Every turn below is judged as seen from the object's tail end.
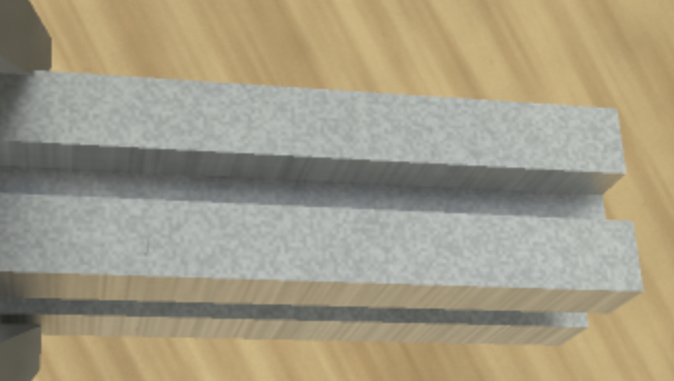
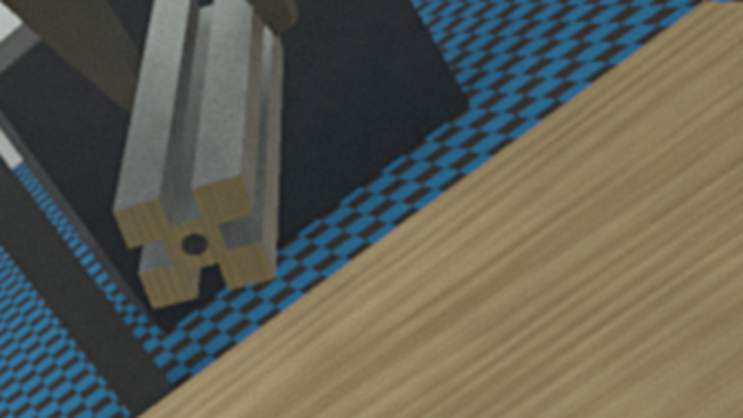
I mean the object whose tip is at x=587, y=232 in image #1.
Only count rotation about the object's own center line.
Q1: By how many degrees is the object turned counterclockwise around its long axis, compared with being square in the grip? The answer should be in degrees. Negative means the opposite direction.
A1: 22
